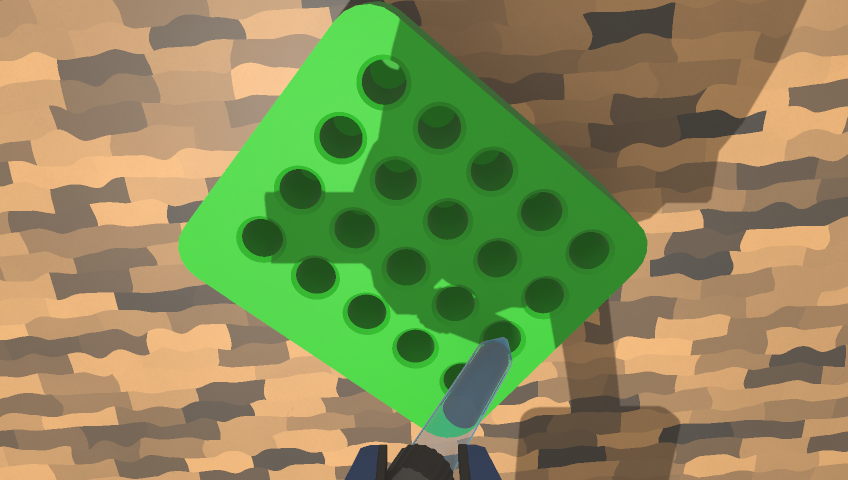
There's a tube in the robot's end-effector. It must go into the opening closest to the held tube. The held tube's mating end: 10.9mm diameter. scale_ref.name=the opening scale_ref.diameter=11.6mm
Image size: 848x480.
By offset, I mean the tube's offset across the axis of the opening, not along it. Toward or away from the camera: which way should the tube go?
Away from the camera
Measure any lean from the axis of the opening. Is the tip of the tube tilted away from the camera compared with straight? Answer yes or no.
yes
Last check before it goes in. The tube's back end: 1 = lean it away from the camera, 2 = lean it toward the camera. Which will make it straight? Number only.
1
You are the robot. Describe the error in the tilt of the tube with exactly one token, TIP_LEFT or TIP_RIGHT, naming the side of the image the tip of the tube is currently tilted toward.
TIP_RIGHT
